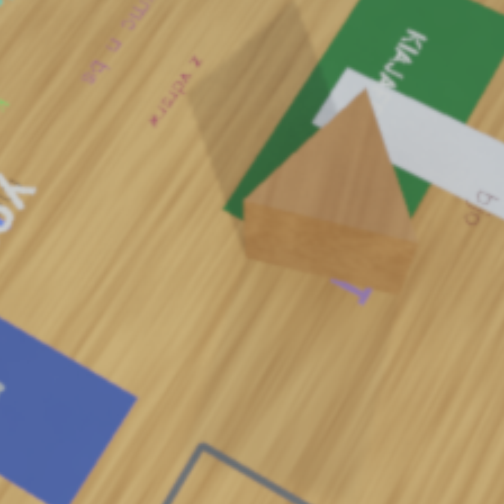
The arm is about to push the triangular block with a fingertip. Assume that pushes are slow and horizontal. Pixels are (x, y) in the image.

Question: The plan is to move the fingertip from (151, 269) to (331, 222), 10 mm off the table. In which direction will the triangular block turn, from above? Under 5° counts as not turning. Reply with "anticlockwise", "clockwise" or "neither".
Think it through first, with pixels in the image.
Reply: In the image, it goes mostly right.
The center of mass is at (337, 206). Projected to the push's height, it's at (334, 221).
The push's line passes through the center of mass.
Pushing right, through the center of mass, slides it with almost no turn.
Answer: neither
